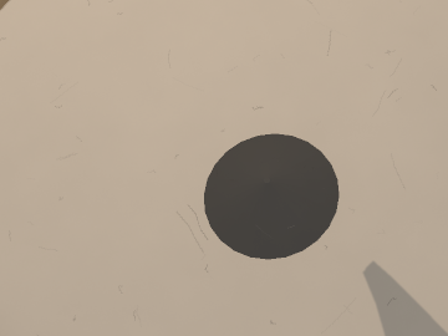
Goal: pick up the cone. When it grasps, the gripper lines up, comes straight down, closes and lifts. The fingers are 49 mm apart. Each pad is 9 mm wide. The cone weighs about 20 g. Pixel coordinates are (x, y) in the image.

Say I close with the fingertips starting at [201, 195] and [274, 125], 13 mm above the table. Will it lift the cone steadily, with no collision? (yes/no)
no
